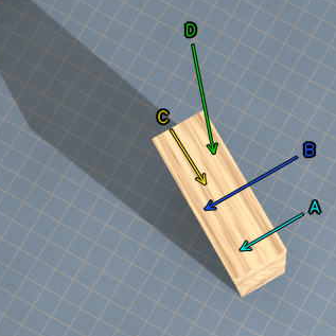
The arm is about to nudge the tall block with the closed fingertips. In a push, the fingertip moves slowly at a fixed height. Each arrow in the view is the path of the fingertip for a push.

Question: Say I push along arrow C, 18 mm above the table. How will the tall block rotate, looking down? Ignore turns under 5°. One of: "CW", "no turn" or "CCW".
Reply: no turn
